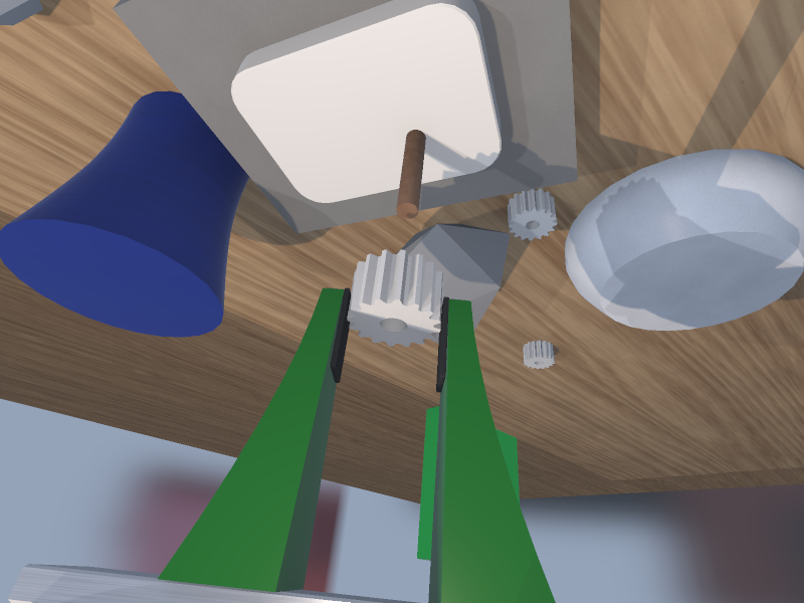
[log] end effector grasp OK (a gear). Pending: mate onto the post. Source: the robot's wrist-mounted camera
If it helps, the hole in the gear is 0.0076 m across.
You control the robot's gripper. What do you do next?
It's lined up and straight, so slide it straight on.
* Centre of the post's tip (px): [407, 211]
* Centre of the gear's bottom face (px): [399, 277]
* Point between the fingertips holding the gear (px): [396, 302]
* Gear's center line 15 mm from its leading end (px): [394, 321]
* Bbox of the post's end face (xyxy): [396, 202, 418, 218]
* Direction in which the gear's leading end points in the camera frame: [0.09, -0.84, 0.53]
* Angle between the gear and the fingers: 0.0°
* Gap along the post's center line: 27.0 mm
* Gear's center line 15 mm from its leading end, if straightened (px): [393, 321]
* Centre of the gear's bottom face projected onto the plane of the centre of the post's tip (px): [407, 211]
